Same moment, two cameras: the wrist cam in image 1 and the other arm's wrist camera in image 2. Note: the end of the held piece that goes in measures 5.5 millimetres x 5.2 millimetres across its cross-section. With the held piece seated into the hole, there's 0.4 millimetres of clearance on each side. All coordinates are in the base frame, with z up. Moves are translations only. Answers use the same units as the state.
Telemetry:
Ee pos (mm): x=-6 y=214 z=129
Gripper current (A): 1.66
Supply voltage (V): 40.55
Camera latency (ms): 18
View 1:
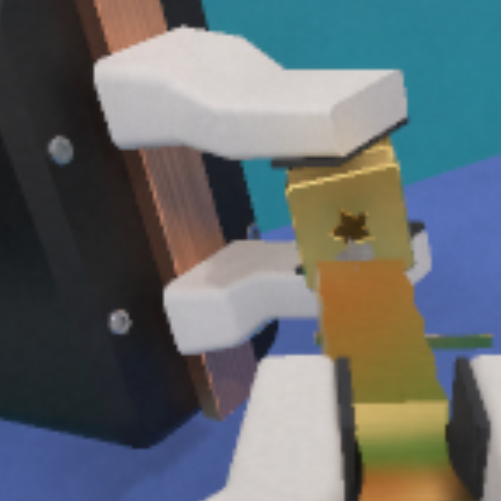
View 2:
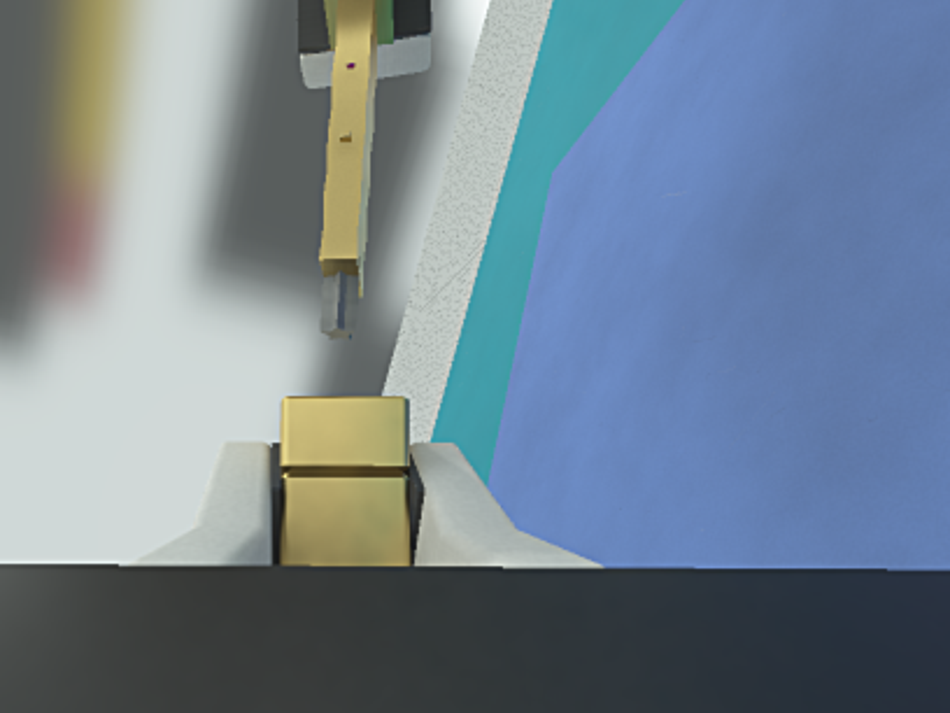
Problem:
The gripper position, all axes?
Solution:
x=-6 y=214 z=129
